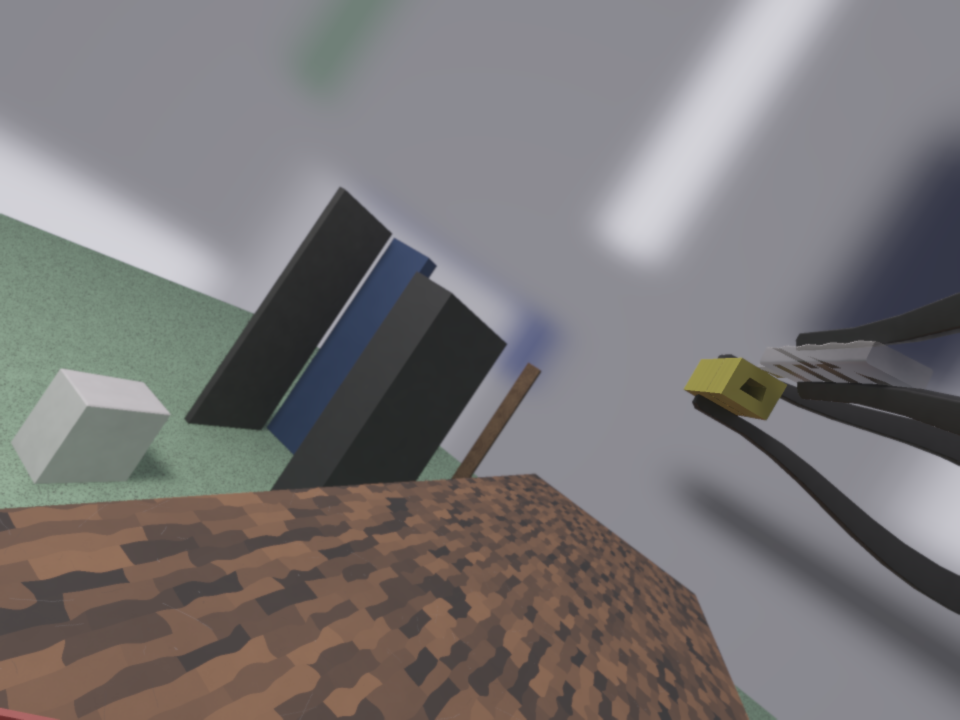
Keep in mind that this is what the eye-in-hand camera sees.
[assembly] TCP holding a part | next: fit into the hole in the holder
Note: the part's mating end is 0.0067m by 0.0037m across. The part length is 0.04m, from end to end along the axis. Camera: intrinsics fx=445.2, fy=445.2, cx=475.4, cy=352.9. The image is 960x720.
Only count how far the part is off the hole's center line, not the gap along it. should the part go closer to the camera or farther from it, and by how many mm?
closer to the camera, 3.3 mm
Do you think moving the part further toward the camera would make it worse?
No
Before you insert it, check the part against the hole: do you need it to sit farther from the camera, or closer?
Closer
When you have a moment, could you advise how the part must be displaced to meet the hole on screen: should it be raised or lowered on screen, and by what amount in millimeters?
Lowered, 6.6 mm
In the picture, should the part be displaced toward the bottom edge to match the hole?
Yes
